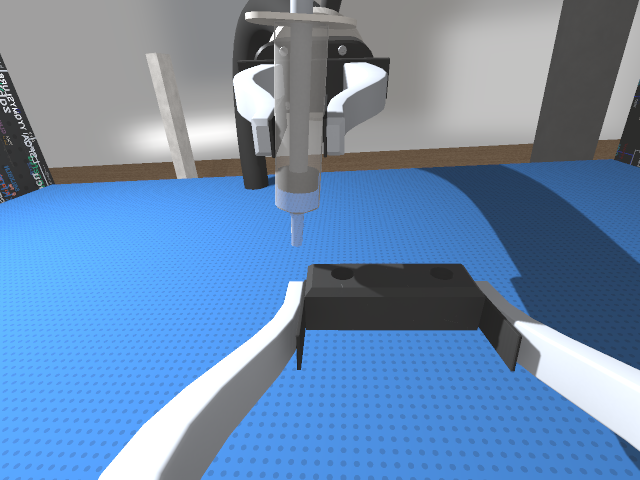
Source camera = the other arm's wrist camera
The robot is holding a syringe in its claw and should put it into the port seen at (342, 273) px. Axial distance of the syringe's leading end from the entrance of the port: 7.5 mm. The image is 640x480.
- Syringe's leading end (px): (296,244)
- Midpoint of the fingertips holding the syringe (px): (298,139)
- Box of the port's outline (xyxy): [331, 267, 354, 279]
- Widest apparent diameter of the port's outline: 23 px
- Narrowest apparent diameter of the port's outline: 12 px
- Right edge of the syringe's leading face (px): (302,244)
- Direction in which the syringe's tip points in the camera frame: [-0.05, 0.89, 0.45]
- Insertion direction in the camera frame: [0.02, 0.89, 0.45]
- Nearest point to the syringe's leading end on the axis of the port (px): (342,255)
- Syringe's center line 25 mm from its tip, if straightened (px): (293,181)
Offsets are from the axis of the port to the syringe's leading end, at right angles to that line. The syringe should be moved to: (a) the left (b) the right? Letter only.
b
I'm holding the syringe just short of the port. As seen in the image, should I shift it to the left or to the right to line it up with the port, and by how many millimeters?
To the right, 17.1 mm
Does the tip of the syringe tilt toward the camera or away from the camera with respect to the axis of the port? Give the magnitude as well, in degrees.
0°
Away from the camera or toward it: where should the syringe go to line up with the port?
Toward it
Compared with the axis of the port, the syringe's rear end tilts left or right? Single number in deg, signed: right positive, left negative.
+4
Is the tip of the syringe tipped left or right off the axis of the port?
Left
